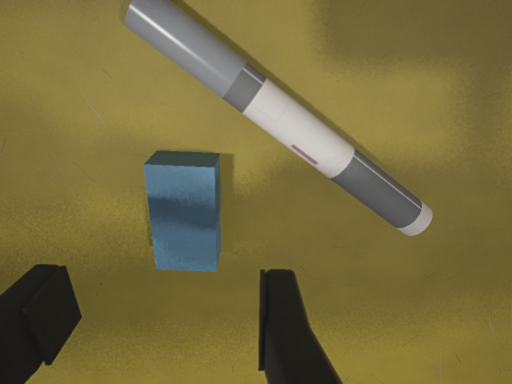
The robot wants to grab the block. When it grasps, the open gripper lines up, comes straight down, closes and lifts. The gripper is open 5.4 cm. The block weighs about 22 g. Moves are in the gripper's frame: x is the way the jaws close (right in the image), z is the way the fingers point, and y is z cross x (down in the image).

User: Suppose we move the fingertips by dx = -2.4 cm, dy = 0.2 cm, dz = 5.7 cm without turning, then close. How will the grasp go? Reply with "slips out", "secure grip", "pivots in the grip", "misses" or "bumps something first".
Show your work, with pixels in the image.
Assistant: Open fingertips: (89, 205) and (207, 207)
Their height above the table: 0.6 cm
Way in: a finger hits the block at (202, 199).
Answer: bumps something first

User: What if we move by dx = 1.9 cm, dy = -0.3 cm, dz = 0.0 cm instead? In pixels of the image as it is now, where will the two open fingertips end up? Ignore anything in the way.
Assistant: (137, 286) and (325, 290)

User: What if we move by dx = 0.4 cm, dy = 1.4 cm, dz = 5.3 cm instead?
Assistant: (152, 233) and (269, 235)
